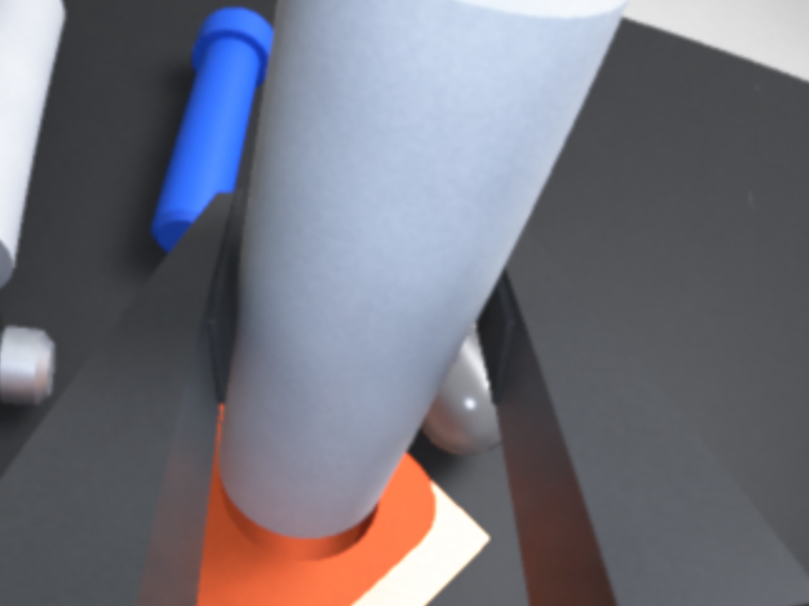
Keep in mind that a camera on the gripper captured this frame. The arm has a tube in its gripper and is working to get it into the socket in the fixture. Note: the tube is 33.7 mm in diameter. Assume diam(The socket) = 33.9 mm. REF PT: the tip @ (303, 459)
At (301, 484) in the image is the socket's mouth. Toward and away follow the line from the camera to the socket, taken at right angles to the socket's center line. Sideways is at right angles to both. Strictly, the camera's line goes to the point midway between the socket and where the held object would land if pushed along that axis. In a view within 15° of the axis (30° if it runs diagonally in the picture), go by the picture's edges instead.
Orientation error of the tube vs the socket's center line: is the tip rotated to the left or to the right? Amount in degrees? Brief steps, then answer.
Tip at (303, 459)
50 mm back along its center line: (350, 309)
If it were straight, that would be at (375, 319)
The difference has a component of 26.6 px to the left
At about 6.86 px/mm, that's 26.6 / 6.86 = 3.9 mm
Its tail end leans asin(3.9 / 50) = 4° that way, so its tip points to the right
Answer: 4° right

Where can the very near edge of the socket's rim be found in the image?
(265, 550)

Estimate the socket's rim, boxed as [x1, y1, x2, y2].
[219, 413, 379, 561]

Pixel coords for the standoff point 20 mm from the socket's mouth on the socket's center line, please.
(323, 444)

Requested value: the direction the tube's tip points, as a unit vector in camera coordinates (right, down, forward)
[-0.19, 0.71, 0.68]

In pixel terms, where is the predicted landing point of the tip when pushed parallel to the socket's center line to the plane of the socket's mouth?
(293, 478)

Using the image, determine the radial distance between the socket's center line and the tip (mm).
2.1
